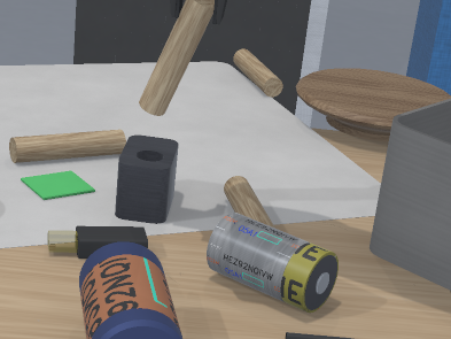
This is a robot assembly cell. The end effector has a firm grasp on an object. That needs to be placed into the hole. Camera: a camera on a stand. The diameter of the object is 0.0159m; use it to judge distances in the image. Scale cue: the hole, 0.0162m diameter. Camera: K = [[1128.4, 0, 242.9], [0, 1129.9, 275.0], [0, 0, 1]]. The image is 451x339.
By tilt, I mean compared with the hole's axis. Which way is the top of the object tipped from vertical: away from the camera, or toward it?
toward

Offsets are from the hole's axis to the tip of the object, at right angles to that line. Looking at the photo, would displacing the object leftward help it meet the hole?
No

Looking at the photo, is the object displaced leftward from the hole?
Yes

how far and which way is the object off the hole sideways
1 mm left

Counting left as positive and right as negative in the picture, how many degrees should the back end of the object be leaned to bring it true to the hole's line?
18°
